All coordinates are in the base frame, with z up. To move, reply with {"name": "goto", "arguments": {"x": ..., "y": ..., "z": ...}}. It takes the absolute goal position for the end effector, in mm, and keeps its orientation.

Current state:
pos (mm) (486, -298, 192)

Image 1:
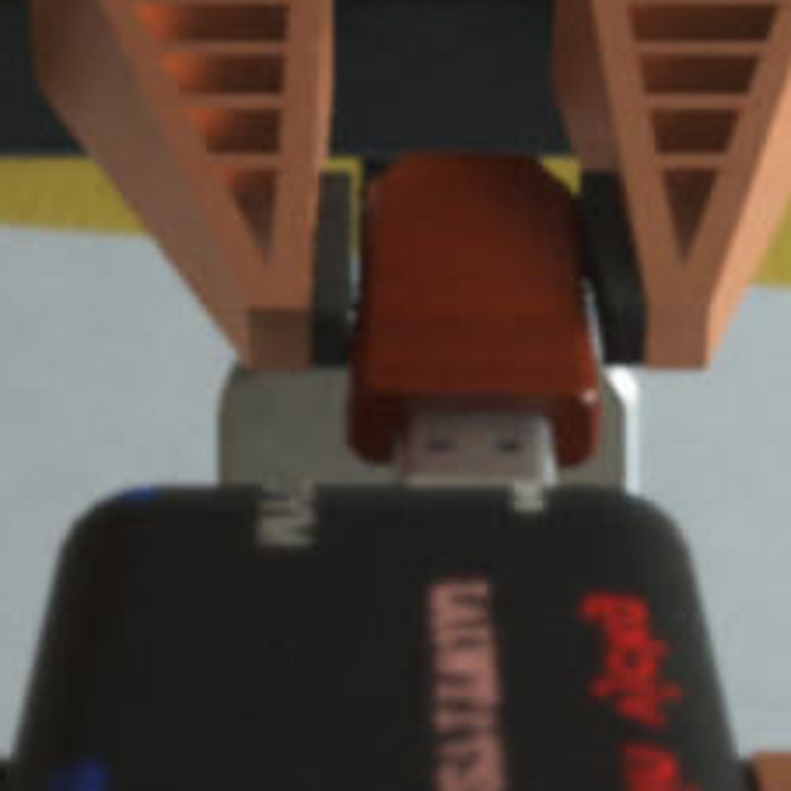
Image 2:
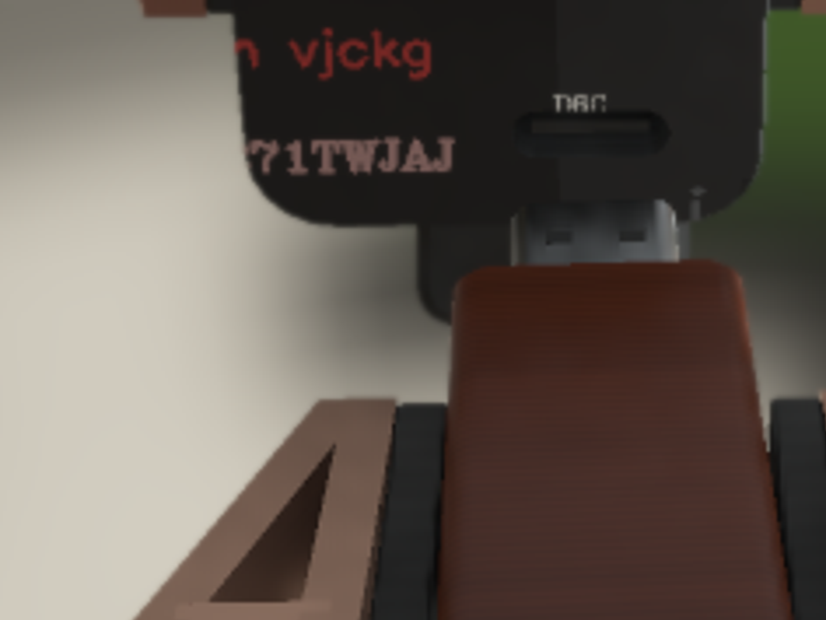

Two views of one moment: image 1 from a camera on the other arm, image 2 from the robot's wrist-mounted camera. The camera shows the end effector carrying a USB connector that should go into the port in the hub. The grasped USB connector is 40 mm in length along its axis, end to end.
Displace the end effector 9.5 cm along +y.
{"name": "goto", "arguments": {"x": 486, "y": -203, "z": 192}}
